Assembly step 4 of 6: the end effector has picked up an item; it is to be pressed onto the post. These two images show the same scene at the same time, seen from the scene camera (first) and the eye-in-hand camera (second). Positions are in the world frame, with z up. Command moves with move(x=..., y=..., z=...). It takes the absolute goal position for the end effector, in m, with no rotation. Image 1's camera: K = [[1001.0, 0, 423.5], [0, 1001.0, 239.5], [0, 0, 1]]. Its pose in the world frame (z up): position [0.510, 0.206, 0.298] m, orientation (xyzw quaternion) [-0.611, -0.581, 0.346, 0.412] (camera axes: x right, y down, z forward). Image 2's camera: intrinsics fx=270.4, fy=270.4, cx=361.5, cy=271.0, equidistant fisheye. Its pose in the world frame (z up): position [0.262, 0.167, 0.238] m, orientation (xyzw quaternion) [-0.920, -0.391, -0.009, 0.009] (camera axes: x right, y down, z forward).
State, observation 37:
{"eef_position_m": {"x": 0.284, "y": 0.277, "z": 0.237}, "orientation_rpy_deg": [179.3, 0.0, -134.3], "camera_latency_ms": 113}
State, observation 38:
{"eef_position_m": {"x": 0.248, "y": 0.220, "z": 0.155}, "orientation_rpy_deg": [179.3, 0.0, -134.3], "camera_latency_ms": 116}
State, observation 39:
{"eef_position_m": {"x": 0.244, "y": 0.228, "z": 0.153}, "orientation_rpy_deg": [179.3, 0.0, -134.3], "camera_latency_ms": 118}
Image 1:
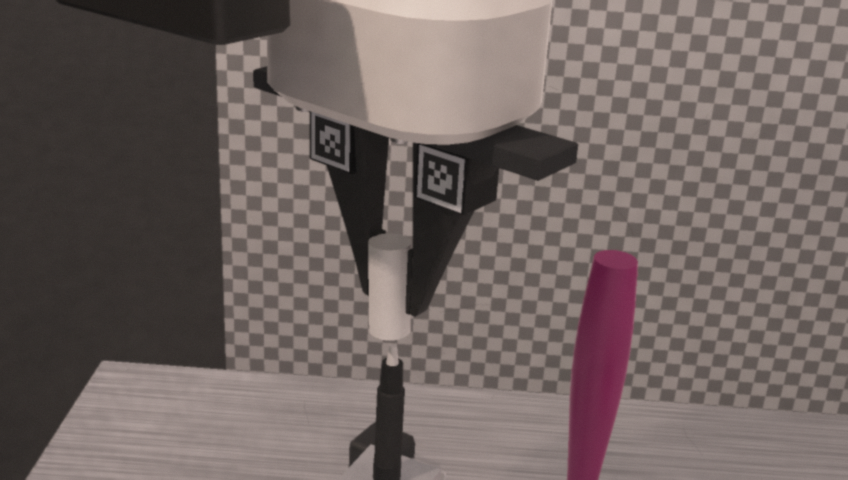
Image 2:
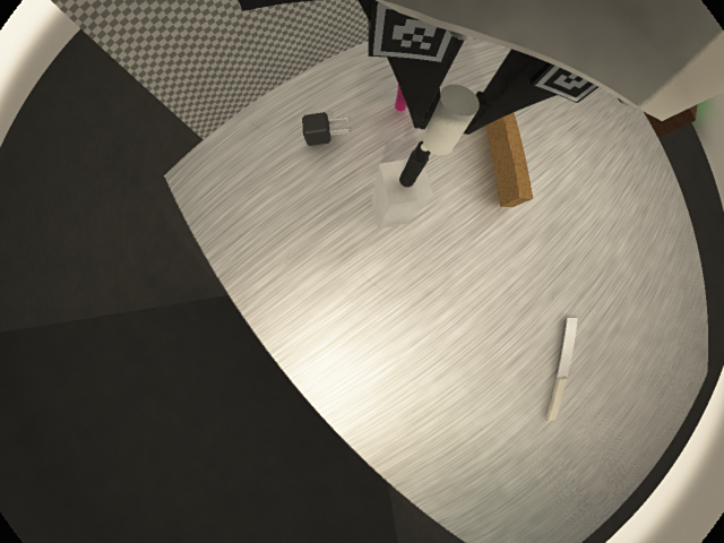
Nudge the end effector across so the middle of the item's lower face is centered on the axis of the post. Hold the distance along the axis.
move(x=0.240, y=0.230, z=0.153)

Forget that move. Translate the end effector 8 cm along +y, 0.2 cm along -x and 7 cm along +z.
move(x=0.242, y=0.308, z=0.223)

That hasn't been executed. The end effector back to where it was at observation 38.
move(x=0.248, y=0.220, z=0.155)
